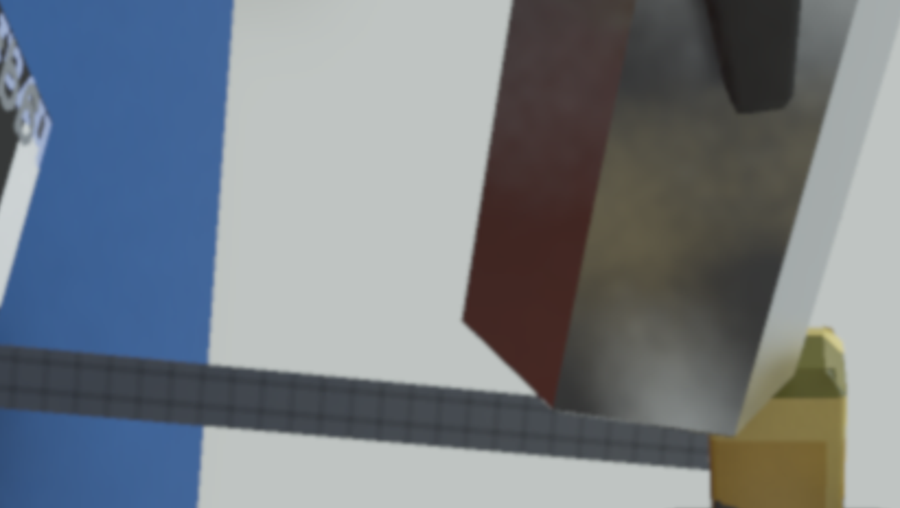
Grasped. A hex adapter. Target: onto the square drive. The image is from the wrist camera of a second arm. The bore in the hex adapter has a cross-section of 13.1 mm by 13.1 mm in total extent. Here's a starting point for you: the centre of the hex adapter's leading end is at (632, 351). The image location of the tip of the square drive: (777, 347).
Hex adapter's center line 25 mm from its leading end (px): (698, 66)
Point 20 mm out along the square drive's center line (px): (777, 133)
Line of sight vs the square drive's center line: 65°
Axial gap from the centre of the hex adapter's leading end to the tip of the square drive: 3.8 mm
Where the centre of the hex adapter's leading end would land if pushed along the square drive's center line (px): (634, 390)
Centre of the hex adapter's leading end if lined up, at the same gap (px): (777, 309)
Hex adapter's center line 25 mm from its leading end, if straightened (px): (614, 54)
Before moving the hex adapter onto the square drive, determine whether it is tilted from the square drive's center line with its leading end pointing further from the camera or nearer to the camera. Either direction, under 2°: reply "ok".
ok
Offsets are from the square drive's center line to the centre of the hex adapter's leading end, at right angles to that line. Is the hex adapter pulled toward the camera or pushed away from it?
pulled
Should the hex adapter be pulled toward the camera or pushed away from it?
pushed
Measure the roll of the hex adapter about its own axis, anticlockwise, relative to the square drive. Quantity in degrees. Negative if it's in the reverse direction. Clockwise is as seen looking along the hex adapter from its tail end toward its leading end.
10
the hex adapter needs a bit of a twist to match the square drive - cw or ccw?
cw
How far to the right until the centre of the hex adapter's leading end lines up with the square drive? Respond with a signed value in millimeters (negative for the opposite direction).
12.9
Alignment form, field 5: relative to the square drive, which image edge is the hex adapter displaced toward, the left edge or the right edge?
Left edge
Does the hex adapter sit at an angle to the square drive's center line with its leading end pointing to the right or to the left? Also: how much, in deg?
Left, 15°
